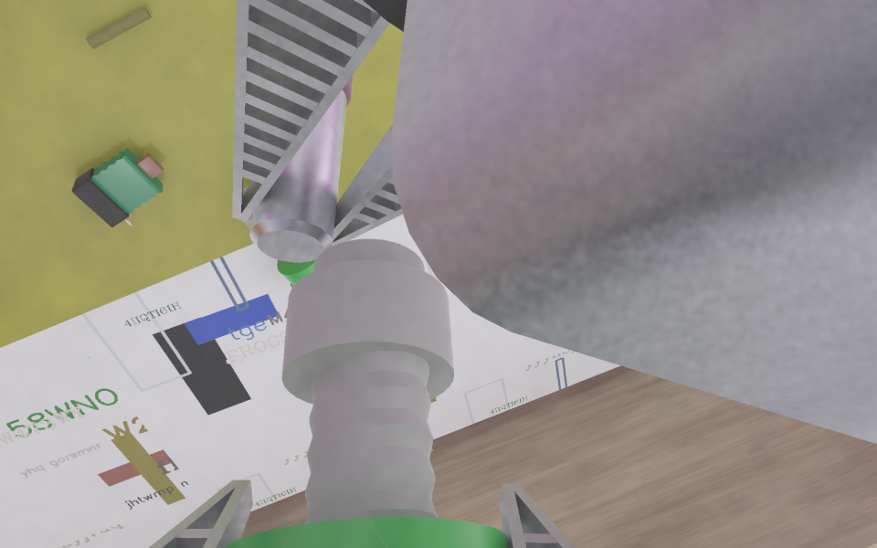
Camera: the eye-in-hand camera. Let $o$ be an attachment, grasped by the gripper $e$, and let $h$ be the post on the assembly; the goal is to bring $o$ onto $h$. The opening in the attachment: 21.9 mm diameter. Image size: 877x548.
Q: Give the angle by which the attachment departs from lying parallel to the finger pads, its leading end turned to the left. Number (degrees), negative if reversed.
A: 4.0

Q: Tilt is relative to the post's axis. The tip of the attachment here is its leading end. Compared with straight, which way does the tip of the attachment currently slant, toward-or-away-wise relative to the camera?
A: Away from the camera

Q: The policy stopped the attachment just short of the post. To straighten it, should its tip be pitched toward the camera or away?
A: Its tip should be pitched toward the camera.

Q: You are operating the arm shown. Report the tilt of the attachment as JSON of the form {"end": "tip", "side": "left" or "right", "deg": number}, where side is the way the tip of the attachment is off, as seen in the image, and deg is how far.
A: {"end": "tip", "side": "left", "deg": 2.8}

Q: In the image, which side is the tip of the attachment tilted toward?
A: Left

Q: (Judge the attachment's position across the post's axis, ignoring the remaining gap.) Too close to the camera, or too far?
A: Too close.
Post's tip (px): (290, 247)
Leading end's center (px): (369, 270)
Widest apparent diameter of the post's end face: 67 px
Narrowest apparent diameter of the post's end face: 31 px
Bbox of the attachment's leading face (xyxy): [313, 238, 424, 298]
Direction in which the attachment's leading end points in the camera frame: [-0.06, -0.84, 0.54]
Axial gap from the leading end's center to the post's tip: 6.8 mm
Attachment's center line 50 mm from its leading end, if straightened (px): (354, 485)
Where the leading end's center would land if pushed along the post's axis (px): (371, 246)
